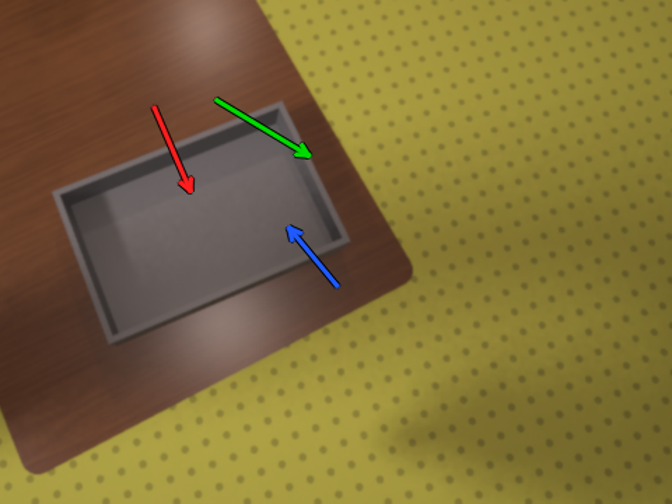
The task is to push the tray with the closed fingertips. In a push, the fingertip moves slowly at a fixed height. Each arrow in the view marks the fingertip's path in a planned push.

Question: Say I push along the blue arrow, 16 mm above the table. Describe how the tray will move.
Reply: It slides, and turns counterclockwise by about 15° (seen from above).
